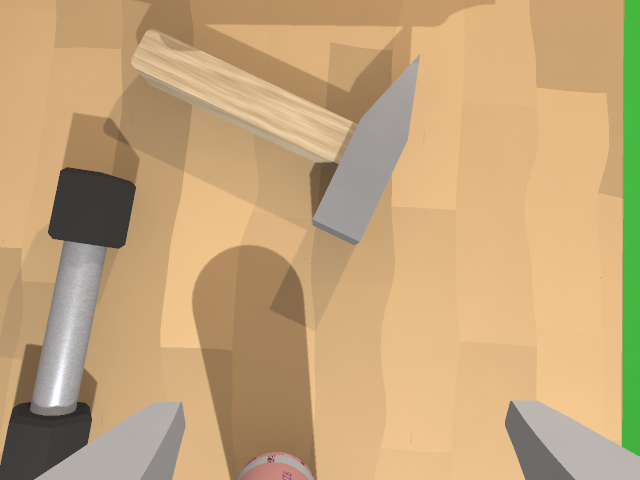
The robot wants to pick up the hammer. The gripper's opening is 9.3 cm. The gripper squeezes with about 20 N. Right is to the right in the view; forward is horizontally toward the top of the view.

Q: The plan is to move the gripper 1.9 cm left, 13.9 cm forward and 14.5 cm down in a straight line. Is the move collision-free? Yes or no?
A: No
